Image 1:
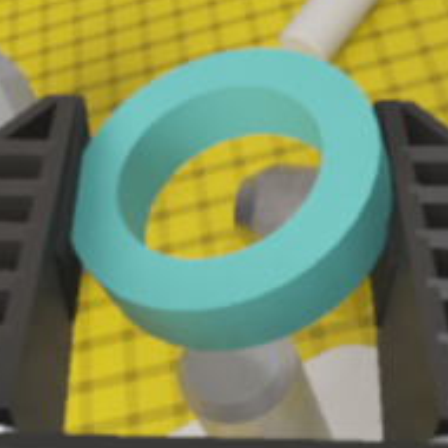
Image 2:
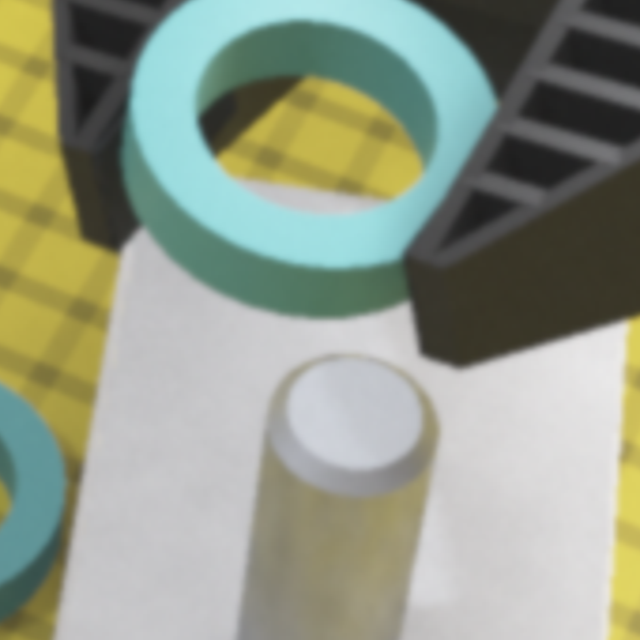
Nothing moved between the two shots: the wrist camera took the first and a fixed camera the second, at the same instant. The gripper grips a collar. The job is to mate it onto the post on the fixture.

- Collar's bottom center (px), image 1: (241, 213)
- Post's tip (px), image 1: (232, 359)
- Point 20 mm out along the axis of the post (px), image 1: (194, 284)
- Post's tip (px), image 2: (355, 412)
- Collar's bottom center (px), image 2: (303, 170)
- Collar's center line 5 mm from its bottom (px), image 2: (310, 139)
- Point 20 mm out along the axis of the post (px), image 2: (374, 293)
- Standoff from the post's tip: 3.27 cm
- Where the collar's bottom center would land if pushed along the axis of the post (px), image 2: (275, 372)
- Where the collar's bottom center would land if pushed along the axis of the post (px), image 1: (297, 349)

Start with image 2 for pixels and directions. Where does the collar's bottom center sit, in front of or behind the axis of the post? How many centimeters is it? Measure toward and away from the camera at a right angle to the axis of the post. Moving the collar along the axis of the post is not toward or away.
Behind, 0.34 cm

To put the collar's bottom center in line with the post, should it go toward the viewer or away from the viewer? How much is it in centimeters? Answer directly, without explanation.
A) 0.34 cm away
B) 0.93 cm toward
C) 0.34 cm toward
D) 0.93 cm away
C

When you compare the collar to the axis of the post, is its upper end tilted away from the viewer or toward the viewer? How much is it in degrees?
Toward, 1°

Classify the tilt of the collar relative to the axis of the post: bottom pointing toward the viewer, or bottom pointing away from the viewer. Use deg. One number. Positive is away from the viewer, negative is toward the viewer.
1

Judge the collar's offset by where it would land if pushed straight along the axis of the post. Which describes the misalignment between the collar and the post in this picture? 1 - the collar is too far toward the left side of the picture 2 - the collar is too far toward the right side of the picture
1

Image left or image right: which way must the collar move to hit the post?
Image right

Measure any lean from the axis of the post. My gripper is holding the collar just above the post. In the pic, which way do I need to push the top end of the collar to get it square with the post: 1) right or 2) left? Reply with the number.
2

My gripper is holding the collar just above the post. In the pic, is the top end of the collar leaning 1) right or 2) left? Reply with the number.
1

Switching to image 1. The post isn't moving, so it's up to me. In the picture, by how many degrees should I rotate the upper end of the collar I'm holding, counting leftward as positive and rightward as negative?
-3°
